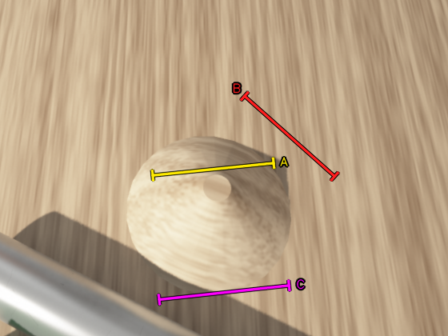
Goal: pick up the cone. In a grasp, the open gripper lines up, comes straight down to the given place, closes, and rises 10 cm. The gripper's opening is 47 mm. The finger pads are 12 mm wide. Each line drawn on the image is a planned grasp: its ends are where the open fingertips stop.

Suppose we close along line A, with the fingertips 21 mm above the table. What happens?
It slips out of the fingers as they lift.
